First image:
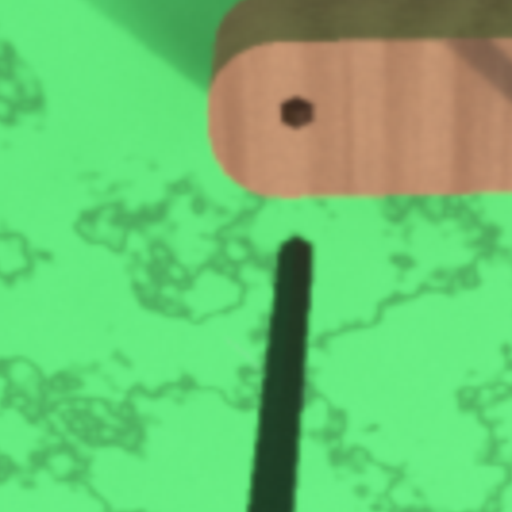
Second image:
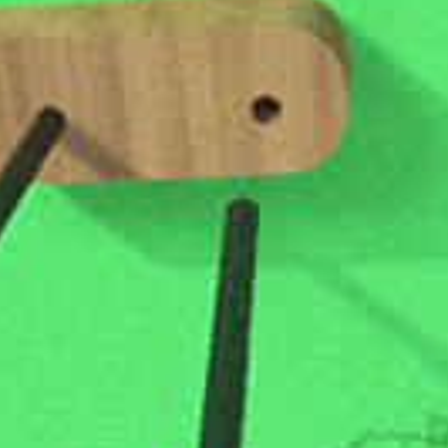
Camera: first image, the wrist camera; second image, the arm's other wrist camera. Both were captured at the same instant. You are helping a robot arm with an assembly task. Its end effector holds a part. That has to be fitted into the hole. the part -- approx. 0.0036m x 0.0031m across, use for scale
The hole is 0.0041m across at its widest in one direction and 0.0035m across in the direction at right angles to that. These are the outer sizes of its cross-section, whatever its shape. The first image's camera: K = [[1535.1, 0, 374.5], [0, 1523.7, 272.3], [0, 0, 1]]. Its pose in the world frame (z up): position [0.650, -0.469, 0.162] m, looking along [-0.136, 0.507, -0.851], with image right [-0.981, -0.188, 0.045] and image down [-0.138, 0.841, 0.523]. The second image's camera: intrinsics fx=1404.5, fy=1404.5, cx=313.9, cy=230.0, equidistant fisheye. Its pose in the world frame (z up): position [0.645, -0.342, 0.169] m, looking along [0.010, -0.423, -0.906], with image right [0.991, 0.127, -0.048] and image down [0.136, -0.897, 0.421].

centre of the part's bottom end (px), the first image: (296, 251)
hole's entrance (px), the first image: (296, 112)
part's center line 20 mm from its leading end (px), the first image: (285, 369)
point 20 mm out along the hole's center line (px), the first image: (296, 204)
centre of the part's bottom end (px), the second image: (243, 211)
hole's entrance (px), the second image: (266, 110)
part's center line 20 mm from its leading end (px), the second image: (232, 319)
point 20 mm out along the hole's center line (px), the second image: (251, 176)
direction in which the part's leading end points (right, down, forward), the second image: [0.00, -0.47, 0.88]
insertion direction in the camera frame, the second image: [0.05, -0.42, 0.91]
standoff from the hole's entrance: 0.0288 m
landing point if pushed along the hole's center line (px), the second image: (266, 110)
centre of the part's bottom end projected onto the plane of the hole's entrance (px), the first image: (296, 112)
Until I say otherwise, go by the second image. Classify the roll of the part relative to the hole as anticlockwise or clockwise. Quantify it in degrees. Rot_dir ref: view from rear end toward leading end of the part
Unclear from this view: probably between 16° clockwise and 12° anticlockwise. A closer look or another angle would help.
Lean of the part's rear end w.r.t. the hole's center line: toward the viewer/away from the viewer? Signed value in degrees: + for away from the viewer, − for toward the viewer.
3
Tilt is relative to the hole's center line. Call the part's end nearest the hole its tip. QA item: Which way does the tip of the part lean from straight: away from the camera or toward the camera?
The tip leans 3° toward the camera.
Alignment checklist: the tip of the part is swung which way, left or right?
left
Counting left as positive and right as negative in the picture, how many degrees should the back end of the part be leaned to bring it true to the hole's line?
3°
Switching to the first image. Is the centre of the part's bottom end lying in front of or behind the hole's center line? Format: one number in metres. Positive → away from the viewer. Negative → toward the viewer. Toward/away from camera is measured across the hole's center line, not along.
0.0000
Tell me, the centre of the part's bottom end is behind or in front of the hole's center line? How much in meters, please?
0.0000 m
